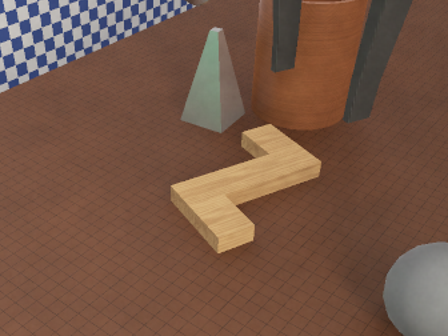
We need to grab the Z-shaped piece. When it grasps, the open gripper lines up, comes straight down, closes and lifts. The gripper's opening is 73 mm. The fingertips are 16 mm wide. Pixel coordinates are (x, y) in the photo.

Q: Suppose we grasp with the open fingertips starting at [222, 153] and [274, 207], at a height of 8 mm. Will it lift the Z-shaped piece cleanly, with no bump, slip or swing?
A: Yes.
